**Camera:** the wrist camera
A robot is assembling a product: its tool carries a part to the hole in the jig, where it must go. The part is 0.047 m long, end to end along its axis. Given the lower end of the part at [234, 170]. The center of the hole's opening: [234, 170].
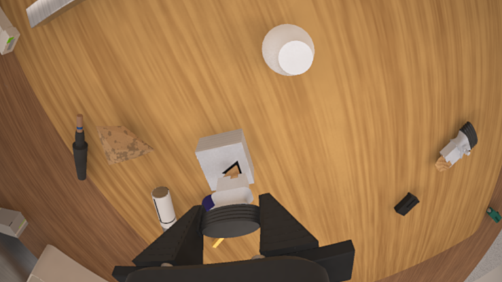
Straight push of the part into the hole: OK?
Yes. It's lined up and straight, so guide it straight in.
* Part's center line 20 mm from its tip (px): [232, 192]
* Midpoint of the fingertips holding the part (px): [231, 203]
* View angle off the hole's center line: 37 deg
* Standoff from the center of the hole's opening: 0.1 mm
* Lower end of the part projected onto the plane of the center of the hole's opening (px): [234, 170]
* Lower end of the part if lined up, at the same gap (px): [234, 170]
